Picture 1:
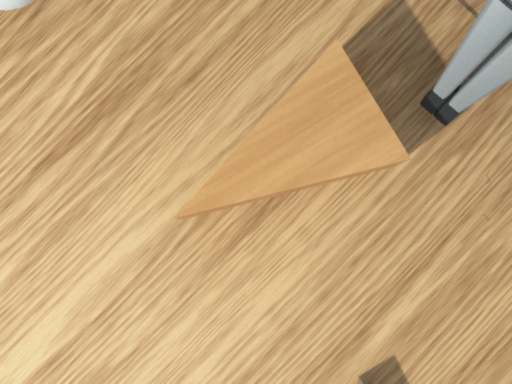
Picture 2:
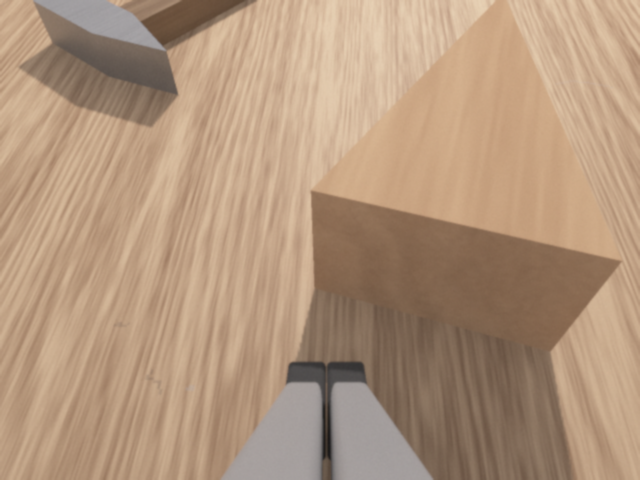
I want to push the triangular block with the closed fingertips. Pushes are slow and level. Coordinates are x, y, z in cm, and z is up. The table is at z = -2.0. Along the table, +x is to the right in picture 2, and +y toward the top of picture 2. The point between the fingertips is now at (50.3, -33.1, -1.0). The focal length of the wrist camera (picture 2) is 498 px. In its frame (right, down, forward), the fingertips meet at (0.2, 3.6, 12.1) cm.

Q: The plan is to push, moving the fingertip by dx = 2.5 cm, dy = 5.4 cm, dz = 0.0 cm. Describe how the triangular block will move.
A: It slides, and turns clockwise by about 5° (seen from above).

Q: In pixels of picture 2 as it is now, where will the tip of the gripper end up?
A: (405, 218)

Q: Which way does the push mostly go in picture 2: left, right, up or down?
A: up
